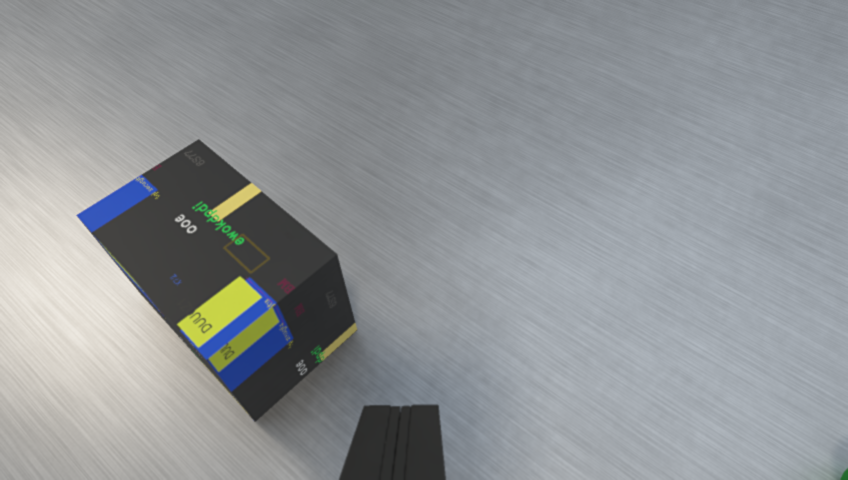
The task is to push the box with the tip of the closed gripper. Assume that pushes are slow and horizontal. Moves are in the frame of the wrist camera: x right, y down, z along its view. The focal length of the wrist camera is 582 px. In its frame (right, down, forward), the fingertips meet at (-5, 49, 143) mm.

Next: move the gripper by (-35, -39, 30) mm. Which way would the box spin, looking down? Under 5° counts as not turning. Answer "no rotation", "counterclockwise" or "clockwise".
counterclockwise

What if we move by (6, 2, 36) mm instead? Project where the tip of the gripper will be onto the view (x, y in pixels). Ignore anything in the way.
(427, 404)

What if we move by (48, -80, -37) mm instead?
(660, 68)

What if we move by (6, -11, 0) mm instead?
(427, 392)
